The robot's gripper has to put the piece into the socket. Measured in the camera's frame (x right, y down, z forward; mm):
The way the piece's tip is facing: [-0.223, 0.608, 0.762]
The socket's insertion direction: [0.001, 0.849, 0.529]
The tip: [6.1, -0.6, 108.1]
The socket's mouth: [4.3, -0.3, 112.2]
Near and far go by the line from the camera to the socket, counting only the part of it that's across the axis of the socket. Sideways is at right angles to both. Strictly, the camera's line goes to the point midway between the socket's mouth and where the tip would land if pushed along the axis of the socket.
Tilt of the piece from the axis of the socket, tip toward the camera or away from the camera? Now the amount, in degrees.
away, 19°
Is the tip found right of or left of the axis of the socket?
right
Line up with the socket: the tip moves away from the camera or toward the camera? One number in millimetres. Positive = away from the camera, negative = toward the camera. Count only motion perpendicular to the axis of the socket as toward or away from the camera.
3.3
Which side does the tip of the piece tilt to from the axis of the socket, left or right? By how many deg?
left, 14°
